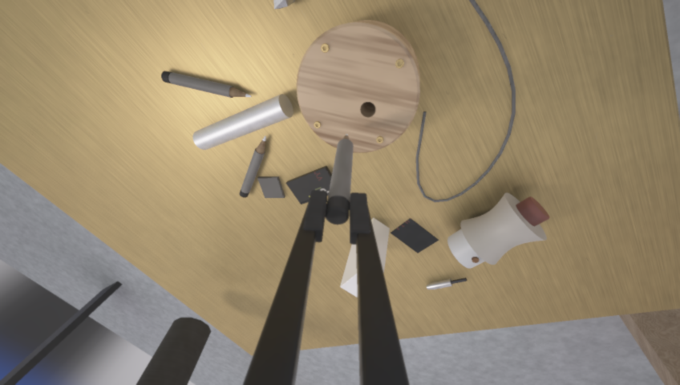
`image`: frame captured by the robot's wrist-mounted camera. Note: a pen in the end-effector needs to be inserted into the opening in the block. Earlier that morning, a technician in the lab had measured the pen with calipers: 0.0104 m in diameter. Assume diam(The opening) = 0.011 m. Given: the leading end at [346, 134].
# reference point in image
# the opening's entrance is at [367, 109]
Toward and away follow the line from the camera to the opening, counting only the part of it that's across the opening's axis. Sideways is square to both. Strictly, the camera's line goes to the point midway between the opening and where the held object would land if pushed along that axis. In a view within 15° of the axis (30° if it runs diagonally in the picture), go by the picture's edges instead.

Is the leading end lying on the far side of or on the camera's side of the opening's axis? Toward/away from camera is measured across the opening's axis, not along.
Far side
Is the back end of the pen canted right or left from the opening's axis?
Right
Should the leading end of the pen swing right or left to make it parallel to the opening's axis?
Right
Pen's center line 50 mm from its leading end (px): [342, 170]
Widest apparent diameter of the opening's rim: 16 px
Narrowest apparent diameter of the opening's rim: 15 px
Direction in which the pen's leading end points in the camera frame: [0.07, -0.58, 0.81]
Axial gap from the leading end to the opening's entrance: 13 mm
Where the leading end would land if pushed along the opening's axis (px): [350, 127]
